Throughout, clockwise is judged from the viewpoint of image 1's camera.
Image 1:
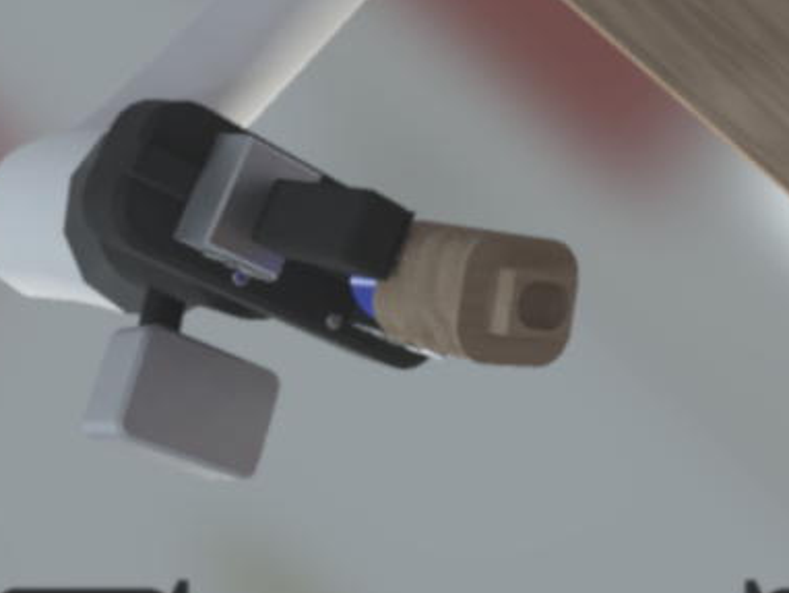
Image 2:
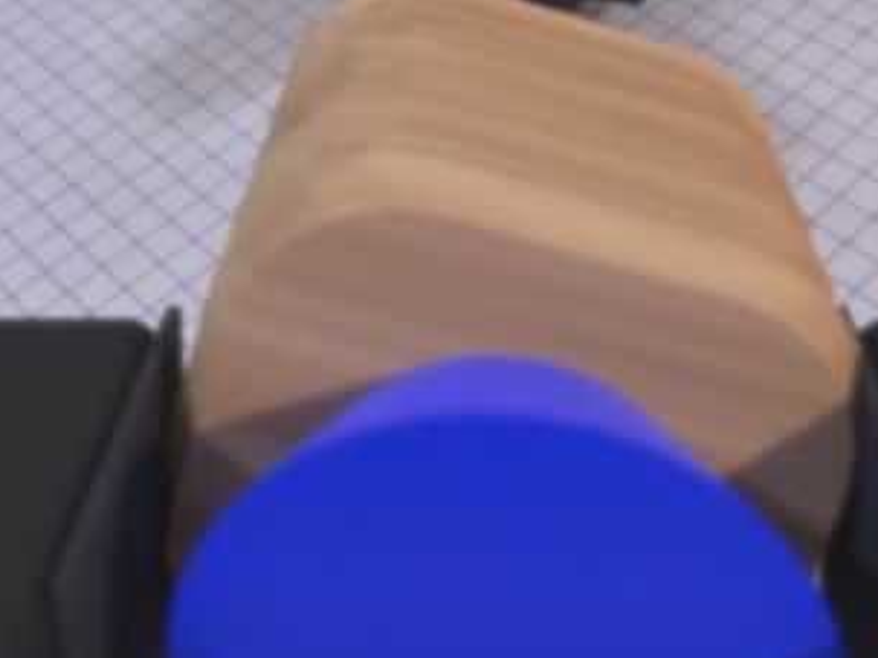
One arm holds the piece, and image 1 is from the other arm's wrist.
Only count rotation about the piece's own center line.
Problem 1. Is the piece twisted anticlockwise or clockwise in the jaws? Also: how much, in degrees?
17° anticlockwise
